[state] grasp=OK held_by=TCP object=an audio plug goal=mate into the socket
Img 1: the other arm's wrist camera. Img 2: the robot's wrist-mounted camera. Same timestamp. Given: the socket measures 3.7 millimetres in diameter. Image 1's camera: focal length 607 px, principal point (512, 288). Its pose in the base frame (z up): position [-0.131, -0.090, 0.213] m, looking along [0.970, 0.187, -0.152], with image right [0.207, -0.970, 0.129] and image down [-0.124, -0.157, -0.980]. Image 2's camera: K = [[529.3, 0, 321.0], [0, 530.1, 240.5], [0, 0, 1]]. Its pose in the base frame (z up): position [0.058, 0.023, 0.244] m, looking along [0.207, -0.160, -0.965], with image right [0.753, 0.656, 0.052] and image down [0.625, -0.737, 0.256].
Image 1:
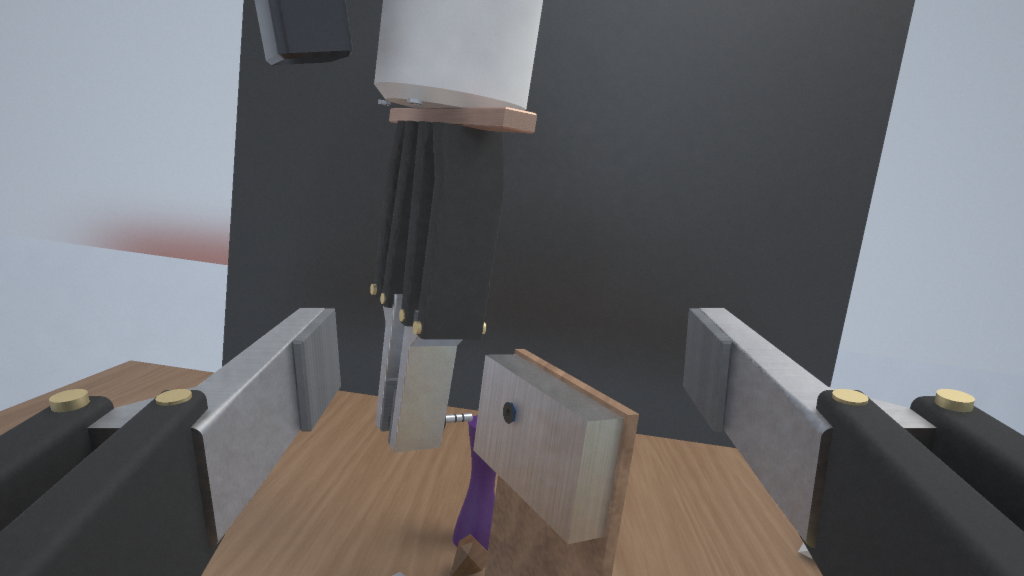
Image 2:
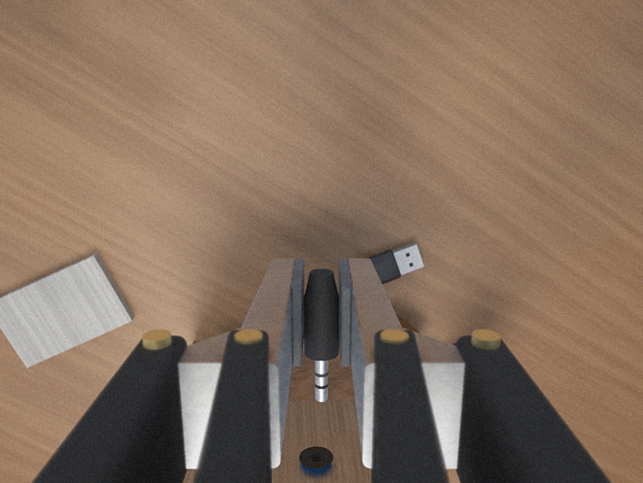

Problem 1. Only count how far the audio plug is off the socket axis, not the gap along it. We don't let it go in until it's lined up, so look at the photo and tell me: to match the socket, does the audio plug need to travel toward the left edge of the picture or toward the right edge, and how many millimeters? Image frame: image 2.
Toward the left edge, 1.5 mm

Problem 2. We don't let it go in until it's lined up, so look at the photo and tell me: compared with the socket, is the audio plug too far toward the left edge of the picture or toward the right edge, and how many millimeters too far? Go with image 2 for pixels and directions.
Toward the right edge, 1.5 mm

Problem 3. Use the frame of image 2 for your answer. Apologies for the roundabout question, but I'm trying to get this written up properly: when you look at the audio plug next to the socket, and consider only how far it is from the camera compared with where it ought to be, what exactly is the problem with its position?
It's too far from the camera

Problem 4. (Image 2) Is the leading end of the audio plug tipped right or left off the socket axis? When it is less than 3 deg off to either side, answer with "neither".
neither

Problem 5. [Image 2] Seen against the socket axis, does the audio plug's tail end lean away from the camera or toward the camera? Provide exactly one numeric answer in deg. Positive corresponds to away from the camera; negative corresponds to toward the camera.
0.0
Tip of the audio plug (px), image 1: (471, 417)
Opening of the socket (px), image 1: (508, 412)
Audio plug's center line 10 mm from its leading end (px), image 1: (450, 418)
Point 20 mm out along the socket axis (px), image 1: (467, 415)
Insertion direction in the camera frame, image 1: [0.87, 0.04, 0.50]
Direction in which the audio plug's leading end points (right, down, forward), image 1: [0.87, 0.04, 0.50]
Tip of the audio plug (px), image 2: (321, 399)
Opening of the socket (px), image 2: (316, 457)
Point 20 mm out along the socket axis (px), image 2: (316, 393)
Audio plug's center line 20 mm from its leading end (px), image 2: (321, 332)
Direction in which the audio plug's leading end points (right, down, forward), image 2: [0.00, 0.97, 0.26]
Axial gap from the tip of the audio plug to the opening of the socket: 17.2 mm
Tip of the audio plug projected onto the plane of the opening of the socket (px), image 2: (321, 454)
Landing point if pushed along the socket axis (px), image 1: (506, 414)
